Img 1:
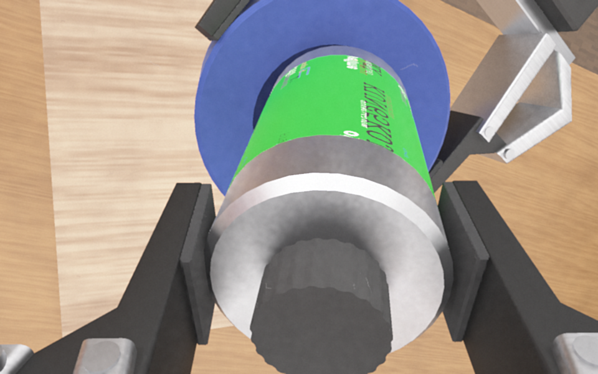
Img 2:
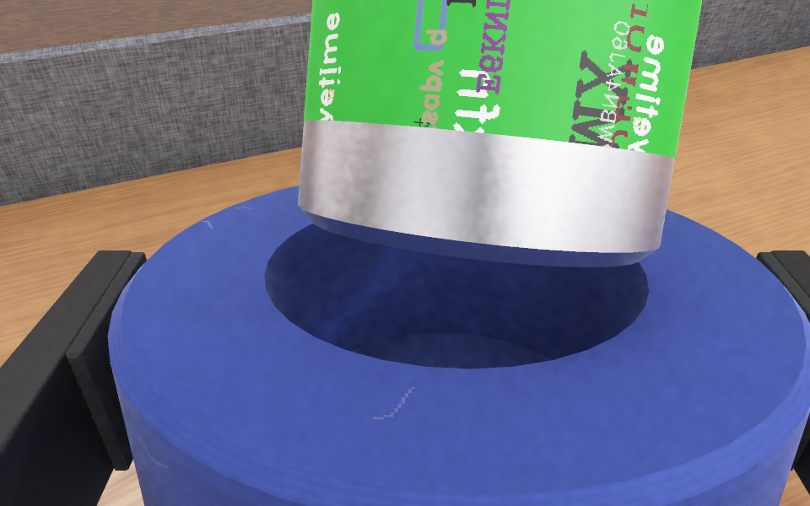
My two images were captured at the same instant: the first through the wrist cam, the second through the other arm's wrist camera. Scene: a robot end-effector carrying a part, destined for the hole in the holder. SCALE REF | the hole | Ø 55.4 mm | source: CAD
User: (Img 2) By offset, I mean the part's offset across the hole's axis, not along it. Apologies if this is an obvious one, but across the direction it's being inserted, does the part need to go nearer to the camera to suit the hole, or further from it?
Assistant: further

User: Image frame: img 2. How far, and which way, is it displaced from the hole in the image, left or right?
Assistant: 2.7 mm right

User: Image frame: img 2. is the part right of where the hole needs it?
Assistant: yes

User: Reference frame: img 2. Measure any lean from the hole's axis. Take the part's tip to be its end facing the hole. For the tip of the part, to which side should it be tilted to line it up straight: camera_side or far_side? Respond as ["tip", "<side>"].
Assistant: ["tip", "far_side"]

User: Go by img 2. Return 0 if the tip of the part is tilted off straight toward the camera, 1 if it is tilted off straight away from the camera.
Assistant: 0

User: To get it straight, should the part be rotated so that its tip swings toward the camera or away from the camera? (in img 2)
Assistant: Away from the camera

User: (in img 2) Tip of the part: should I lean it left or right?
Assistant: Right.

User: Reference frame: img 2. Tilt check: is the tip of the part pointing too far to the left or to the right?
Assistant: left

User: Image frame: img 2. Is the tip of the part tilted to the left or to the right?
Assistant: The tip is tilted to the left.
